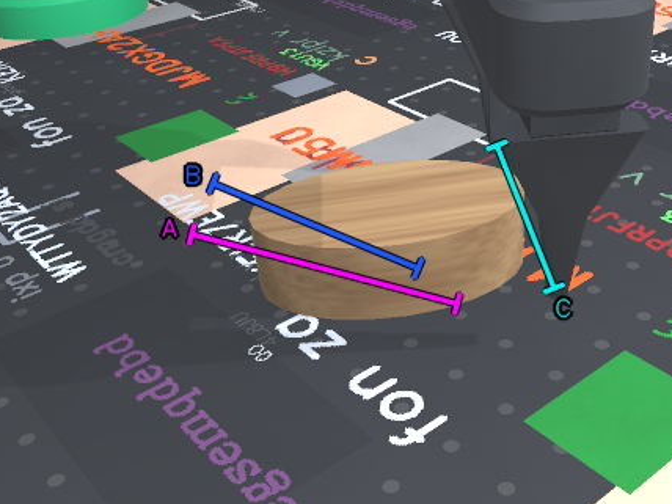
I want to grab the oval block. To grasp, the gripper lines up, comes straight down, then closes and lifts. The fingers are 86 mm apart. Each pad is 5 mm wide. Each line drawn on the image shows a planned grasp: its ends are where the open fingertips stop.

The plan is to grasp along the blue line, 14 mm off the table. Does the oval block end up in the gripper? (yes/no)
no
